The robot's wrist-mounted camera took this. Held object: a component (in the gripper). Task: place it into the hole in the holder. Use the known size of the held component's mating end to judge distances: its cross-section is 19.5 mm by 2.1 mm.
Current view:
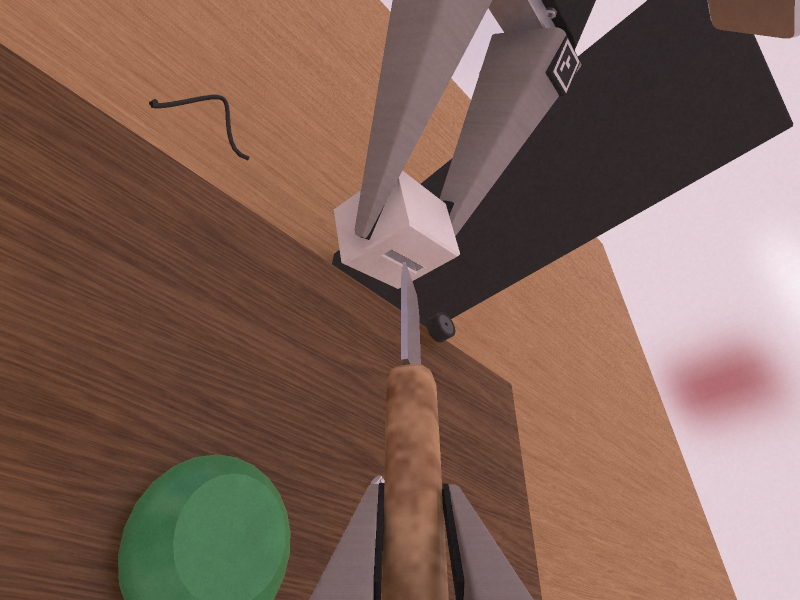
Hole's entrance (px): (404, 262)
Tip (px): (410, 279)
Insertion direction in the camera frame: [-0.17, -0.87, 0.46]
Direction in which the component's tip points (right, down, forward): [0.01, -0.75, 0.66]
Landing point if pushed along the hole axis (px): (404, 253)
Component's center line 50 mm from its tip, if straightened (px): (439, 412)
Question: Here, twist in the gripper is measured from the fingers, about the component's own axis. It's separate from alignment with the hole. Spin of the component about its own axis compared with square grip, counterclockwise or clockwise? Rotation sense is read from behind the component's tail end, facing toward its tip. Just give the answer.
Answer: Counterclockwise
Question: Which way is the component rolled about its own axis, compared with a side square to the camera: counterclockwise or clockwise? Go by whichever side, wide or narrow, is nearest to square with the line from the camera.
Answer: Counterclockwise
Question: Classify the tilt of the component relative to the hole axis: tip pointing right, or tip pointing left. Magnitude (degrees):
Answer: Right, 8°
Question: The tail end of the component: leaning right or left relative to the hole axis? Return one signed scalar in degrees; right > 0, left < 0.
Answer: -8
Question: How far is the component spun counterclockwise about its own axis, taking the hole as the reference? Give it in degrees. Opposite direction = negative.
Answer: -25
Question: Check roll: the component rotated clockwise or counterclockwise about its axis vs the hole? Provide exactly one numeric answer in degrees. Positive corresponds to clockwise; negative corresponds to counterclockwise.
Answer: 25
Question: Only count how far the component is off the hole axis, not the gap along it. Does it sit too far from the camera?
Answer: No.
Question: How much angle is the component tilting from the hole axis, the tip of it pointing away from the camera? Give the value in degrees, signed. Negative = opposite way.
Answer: 15
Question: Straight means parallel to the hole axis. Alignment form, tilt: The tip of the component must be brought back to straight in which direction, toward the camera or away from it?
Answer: The tip must be brought back 15° toward the camera.
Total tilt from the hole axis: 17°
